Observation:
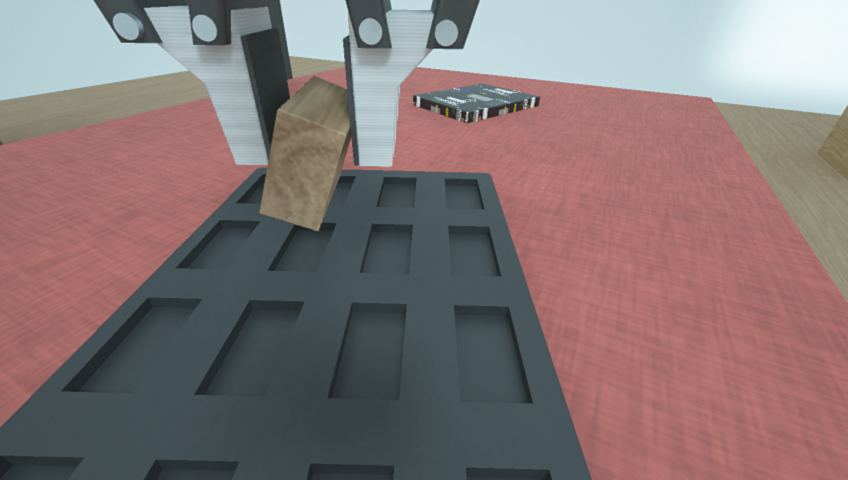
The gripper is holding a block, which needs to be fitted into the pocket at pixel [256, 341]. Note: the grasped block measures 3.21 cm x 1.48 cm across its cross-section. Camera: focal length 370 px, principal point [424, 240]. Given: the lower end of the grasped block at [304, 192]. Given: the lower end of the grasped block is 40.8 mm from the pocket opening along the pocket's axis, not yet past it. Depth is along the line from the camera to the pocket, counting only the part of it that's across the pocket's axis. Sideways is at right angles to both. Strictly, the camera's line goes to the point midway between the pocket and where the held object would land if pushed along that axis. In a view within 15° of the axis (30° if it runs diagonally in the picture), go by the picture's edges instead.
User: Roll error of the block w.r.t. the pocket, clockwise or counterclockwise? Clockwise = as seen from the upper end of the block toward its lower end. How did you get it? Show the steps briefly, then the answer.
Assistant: Across its lower end, its midline runs from [279, 184] to [330, 201]
Matched to the pocket, that would run from [279, 184] to [329, 201]
So it's rolled about 2° counterclockwise
=> counterclockwise
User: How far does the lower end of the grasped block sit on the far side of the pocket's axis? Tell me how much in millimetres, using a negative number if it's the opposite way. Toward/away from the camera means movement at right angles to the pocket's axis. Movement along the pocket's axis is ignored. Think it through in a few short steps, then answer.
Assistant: Lower end at [304, 192], pocket at [256, 341]
Gap along the axis ≈ 40.8 mm
Pushed straight in, it lands at [323, 297]
Its miss has a component of 23.6 px to the far side
Scale that way ≈ 2.09 px/mm
Offset = 23.6 / 2.09 = 11.3 mm
=> +11.3
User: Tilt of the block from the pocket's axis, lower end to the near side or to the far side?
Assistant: far side
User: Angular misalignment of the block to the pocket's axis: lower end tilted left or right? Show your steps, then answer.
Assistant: Lower end at [304, 192]
20 mm back along its center line: [320, 130]
If it were straight, that would be at [292, 123]
The difference has a component of 24.5 px right
At about 3.93 px/mm, that's 24.5 / 3.93 = 6.2 mm
Its upper end leans asin(6.2 / 20) = 18° that way, so its lower end points left
=> left
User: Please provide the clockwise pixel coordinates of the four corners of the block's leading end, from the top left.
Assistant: [294, 161], [339, 177], [317, 232], [259, 214]
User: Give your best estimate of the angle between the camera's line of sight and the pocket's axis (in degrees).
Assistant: 45
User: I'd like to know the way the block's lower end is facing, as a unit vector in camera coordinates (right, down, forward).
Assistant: [-0.38, 0.75, 0.54]
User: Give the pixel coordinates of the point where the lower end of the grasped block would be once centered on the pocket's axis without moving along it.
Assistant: [218, 228]
